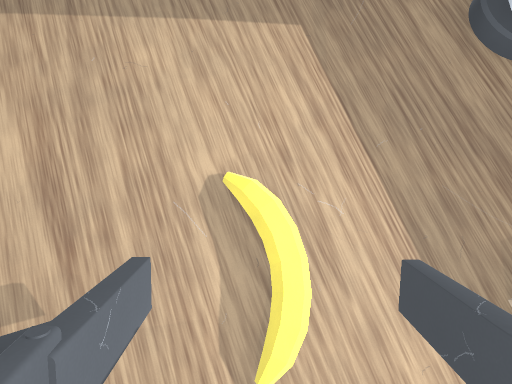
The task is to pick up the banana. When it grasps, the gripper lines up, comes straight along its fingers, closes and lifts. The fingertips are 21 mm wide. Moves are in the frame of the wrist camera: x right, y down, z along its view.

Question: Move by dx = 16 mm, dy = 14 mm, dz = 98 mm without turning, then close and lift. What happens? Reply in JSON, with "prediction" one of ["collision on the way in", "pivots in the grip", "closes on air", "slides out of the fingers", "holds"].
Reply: {"prediction": "holds"}

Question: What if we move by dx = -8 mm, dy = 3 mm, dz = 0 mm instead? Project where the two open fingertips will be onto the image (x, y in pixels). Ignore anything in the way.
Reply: (129, 291) and (378, 294)

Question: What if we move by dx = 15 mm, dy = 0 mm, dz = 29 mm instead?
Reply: (202, 266) and (405, 268)

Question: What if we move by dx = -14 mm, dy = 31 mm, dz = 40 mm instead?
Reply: (149, 322) and (339, 324)

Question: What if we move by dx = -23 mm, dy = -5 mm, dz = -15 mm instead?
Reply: (68, 280) and (350, 282)

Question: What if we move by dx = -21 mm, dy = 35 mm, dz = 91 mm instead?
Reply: (161, 298) and (308, 299)

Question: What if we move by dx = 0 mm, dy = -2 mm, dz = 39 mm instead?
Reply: (175, 258) and (367, 260)
